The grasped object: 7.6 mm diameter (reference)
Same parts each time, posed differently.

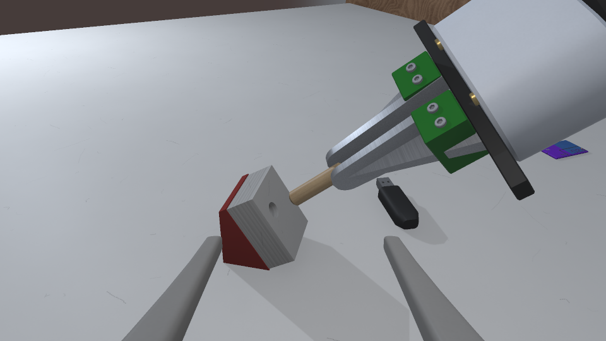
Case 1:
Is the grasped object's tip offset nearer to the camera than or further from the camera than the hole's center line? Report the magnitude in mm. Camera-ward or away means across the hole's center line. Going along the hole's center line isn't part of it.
Nearer, 1.0 mm
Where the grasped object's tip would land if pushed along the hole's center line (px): [271, 207]
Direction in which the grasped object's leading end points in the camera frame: [-0.79, 0.49, 0.37]

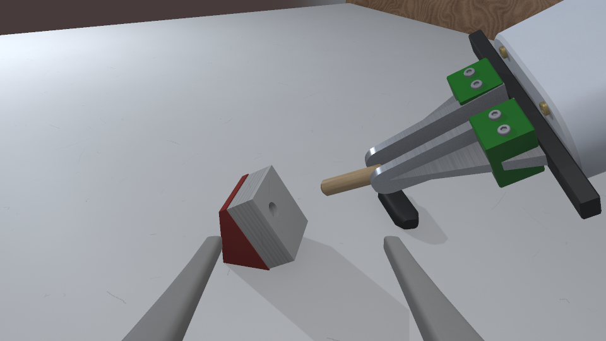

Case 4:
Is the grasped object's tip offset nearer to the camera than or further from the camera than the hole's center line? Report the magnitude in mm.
Nearer, 1.3 mm
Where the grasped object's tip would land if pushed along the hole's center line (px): [271, 208]
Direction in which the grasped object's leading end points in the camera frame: [-0.84, 0.26, 0.48]

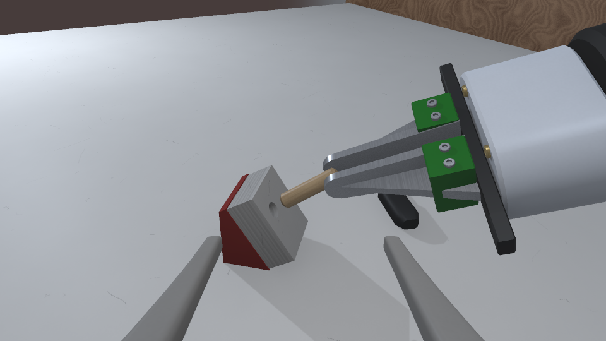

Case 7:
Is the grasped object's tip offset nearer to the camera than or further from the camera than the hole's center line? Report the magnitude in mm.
Nearer, 2.4 mm
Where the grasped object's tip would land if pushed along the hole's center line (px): [270, 207]
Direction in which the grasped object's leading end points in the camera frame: [-0.84, 0.45, 0.31]

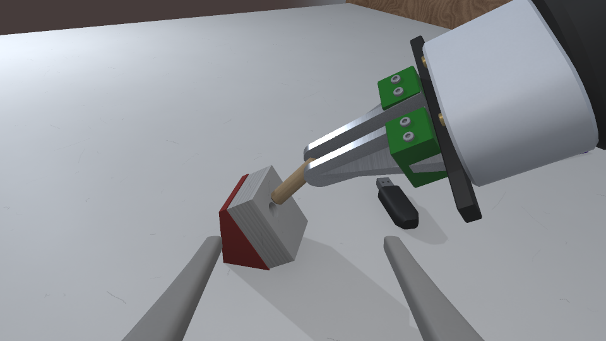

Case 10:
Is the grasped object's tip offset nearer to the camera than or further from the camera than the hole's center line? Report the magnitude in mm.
Further, 3.4 mm
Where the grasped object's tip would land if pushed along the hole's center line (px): [273, 200]
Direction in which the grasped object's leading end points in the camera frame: [-0.67, 0.61, 0.43]

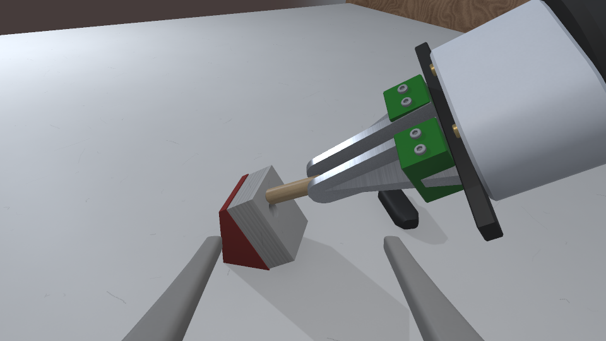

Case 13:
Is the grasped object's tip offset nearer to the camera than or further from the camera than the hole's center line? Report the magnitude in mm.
Nearer, 5.6 mm
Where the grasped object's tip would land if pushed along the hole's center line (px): [263, 199]
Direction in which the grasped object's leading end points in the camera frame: [-0.84, 0.25, 0.49]
